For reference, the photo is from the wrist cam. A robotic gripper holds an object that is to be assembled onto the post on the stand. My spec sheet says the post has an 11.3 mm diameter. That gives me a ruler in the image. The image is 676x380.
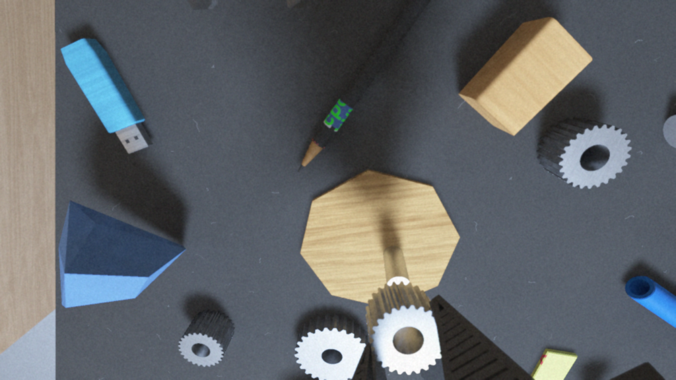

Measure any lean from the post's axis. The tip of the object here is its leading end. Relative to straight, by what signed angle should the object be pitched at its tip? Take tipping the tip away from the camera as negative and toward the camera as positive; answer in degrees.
+11°
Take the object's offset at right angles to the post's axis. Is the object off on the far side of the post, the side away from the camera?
No
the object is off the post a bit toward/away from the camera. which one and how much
toward, 2.5 mm
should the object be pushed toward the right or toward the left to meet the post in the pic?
toward the right
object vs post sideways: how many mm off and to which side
2.0 mm, left
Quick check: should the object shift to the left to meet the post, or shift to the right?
It should shift to the right.
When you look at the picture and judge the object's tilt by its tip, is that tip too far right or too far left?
The tip is too far left.
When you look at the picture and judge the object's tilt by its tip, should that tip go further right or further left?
The tip should go further right.
